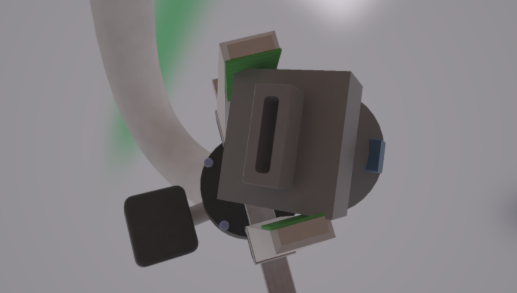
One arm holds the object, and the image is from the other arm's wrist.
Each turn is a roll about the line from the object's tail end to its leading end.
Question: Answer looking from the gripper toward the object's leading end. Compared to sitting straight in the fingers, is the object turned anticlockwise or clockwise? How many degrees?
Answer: Anticlockwise, 24 degrees
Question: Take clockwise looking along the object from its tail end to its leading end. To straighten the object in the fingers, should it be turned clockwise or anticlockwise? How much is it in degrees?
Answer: Clockwise, 24 degrees
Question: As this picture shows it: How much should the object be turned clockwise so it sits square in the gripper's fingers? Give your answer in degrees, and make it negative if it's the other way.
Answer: -24
